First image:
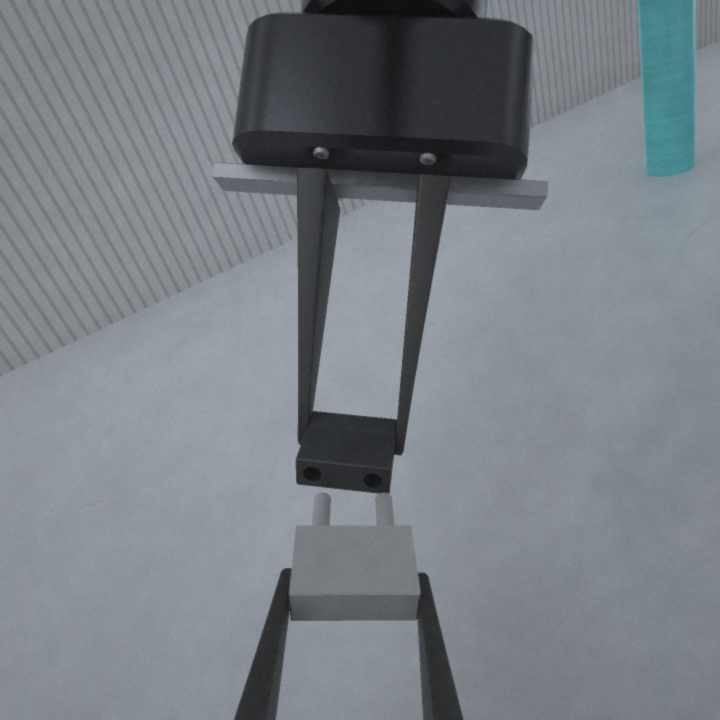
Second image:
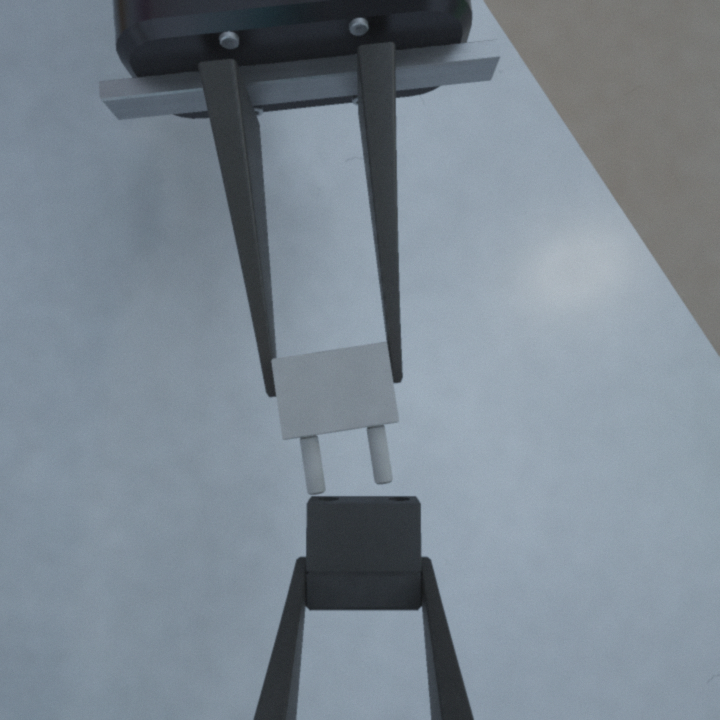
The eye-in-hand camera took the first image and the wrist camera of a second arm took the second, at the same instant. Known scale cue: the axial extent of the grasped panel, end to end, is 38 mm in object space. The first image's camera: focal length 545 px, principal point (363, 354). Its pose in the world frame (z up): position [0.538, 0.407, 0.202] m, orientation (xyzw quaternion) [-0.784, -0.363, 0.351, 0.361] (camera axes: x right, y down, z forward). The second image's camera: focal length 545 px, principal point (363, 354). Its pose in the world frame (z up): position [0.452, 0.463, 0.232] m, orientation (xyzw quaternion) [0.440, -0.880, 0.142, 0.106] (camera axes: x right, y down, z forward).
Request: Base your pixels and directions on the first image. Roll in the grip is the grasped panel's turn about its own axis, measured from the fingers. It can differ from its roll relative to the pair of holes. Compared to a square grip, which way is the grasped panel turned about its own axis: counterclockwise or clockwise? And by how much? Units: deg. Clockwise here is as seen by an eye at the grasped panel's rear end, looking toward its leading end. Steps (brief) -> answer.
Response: Across its leading end, its midline runs from (314, 497) to (391, 497)
Square in the fingers, that would run from (314, 497) to (391, 497)
So it's rolled about 0°
Final answer: 0°
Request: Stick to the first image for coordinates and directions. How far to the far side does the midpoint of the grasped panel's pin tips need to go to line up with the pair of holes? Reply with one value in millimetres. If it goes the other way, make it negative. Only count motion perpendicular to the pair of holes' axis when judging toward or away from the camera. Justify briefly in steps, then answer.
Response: The first image: leading end at (353, 497), pair of holes at (342, 477)
The second image: leading end at (350, 488), pair of holes at (363, 498)
Let g be the gap along the axis, d the offset away from the first image's camera, and s the offset to the right in the first image
s ≈ 4.4 mm
In the first image it looks 5.0 mm out along the axis: 0.67 g + 0.74 d - 0.01 s = 5.0
In the second image it looks 2.8 mm out along the axis: 0.99 g + 0.17 d + 0.02 s = 2.8
Solving: g = 1.9 mm, d = 5.1 mm
Final answer: -5.1
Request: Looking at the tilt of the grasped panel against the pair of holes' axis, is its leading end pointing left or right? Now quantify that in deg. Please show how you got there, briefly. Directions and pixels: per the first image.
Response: Leading end at (353, 497)
30 mm back along its center line: (354, 581)
If it were straight, that would be at (336, 580)
The difference has a component of 17.7 px right
At about 3.94 px/mm, that's 17.7 / 3.94 = 4.5 mm
Its rear end leans asin(4.5 / 30) = 9° that way, so its leading end points left
Final answer: left, 9°
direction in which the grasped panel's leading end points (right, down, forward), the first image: [-0.03, -0.48, 0.88]
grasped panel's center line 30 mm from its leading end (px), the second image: (334, 378)
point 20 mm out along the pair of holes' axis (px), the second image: (363, 421)
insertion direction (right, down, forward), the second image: [0.00, 1.00, -0.09]
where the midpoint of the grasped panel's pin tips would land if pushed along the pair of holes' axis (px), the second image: (350, 495)
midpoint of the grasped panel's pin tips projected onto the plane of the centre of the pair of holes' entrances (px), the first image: (353, 493)
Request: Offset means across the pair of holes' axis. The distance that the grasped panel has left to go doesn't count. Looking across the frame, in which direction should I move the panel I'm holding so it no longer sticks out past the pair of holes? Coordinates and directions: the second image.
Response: To the right.
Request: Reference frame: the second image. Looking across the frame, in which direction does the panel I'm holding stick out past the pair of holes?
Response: To the left.
